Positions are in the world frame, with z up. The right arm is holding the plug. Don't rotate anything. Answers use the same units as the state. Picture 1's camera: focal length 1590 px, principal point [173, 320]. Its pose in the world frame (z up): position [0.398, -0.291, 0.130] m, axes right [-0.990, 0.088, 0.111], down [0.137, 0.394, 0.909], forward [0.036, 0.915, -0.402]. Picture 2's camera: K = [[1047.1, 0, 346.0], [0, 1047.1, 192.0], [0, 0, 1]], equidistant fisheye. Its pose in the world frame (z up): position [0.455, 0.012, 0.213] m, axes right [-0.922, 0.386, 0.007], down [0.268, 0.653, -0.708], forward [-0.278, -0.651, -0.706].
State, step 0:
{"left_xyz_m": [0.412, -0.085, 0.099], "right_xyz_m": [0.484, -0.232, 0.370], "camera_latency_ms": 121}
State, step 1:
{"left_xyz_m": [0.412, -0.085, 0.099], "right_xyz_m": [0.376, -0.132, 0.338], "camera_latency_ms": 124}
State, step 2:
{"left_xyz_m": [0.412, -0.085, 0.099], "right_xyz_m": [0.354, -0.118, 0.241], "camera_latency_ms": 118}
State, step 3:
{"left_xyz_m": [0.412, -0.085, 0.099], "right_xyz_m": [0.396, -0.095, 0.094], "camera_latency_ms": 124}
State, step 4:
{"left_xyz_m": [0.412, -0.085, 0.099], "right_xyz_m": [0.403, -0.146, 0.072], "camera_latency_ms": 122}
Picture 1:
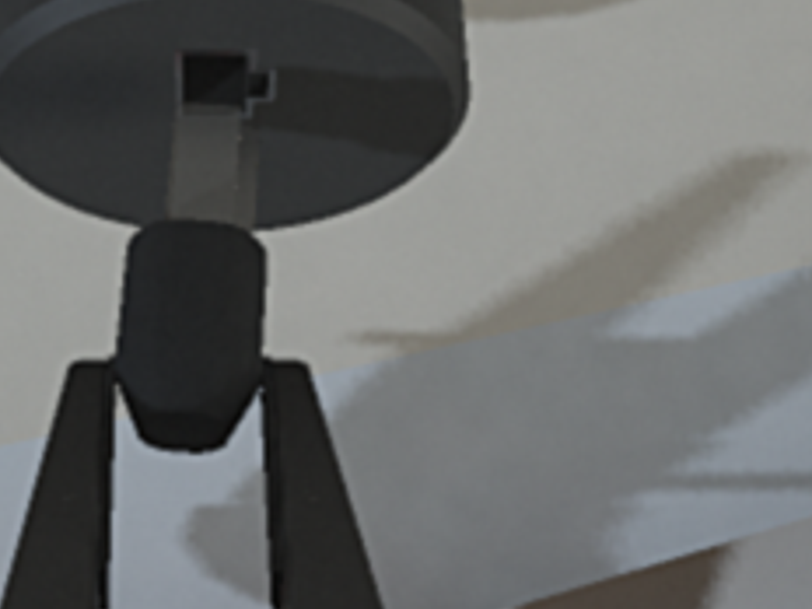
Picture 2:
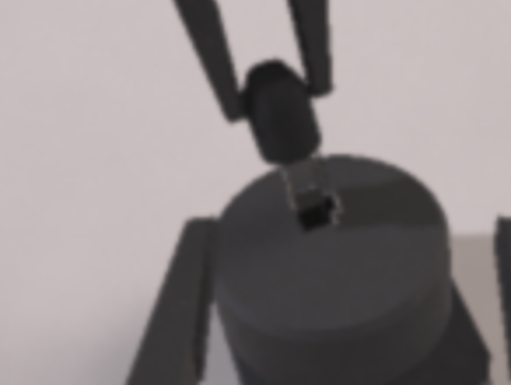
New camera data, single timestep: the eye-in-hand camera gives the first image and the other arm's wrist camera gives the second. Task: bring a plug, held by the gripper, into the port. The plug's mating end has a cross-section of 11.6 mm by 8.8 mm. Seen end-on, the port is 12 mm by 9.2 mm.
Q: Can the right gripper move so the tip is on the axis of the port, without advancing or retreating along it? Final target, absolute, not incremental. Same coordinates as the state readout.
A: [0.402, -0.146, 0.072]
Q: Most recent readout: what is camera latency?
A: 122 ms
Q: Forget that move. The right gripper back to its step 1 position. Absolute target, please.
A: [0.376, -0.132, 0.338]
